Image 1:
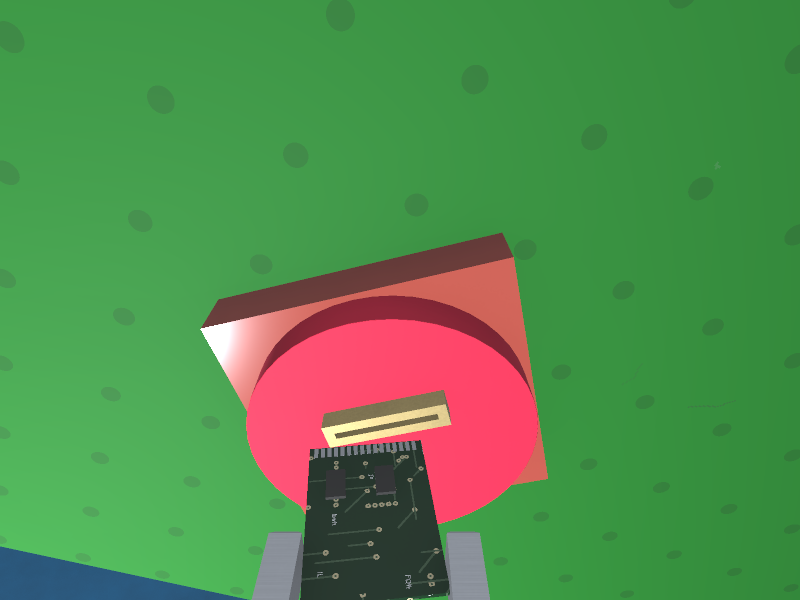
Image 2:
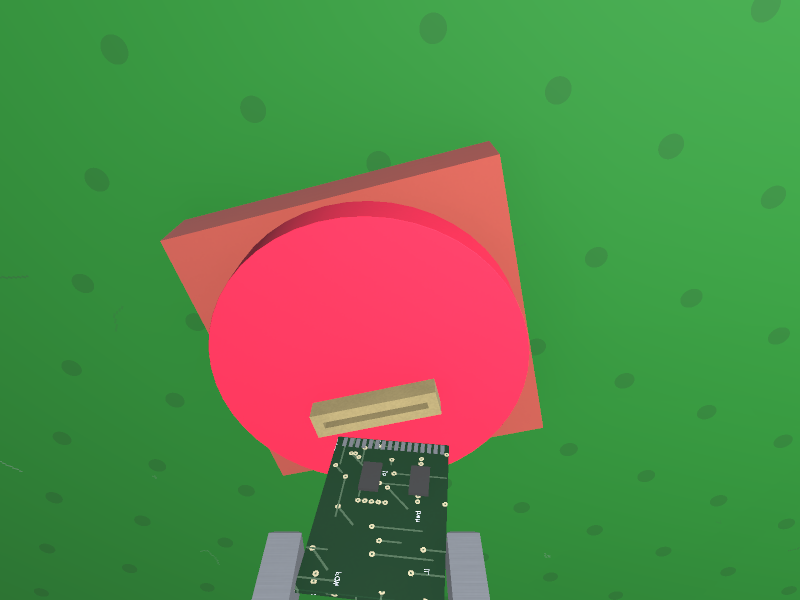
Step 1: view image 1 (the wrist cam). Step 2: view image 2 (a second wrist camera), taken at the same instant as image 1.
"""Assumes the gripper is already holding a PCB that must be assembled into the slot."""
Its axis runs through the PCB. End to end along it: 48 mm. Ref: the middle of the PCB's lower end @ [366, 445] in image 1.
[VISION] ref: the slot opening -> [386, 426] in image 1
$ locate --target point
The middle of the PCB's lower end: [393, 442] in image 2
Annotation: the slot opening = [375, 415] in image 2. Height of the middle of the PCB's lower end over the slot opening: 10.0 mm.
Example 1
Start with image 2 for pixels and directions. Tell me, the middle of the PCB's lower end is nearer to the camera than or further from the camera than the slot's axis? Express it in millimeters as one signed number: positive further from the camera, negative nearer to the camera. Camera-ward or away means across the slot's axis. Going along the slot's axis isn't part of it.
+1.5
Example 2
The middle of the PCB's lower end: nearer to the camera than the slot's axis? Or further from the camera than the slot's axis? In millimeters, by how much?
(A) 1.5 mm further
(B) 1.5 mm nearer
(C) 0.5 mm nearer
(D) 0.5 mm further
A
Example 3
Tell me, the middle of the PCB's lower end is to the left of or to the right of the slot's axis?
right
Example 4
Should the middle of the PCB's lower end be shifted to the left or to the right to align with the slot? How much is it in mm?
6.1 mm left
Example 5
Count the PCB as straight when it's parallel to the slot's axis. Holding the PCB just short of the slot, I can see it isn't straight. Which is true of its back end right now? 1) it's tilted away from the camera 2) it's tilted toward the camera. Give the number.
1
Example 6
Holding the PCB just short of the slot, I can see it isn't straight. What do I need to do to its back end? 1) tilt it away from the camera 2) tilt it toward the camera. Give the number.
2
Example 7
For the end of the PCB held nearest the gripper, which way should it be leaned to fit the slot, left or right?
right
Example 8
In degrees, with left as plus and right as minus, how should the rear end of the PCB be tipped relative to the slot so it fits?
-5.9°
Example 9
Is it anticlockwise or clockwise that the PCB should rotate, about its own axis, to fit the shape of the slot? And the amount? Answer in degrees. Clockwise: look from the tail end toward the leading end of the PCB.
14.5° anticlockwise
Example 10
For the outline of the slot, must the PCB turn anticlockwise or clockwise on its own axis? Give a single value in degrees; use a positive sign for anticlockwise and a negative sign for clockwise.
+14.5
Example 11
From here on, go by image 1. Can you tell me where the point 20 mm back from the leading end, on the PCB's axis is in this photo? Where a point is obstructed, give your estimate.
[369, 499]
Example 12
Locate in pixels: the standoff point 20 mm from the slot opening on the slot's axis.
[384, 475]
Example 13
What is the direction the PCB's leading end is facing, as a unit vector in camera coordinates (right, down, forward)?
[-0.11, -0.49, 0.87]
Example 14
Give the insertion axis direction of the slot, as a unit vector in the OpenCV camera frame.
[-0.01, -0.51, 0.86]
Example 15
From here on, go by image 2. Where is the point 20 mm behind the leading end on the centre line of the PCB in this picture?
[384, 496]
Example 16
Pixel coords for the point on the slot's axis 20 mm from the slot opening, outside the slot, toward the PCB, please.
[371, 462]
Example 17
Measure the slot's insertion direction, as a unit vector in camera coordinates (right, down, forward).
[0.01, -0.48, 0.88]
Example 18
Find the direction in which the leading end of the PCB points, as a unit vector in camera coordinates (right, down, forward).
[0.11, -0.50, 0.86]
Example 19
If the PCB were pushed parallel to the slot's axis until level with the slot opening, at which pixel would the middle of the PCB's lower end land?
[393, 419]
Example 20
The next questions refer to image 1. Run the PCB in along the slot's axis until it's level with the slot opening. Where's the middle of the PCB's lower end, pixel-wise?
[367, 422]
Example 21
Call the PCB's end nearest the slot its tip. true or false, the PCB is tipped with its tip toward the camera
false
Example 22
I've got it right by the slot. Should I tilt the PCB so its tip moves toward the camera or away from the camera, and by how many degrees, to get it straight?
Tip toward the camera, 1.8°
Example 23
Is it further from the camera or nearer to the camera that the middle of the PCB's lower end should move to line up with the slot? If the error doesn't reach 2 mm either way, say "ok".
ok
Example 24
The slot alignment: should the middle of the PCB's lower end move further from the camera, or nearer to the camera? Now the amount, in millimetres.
1.5 mm further
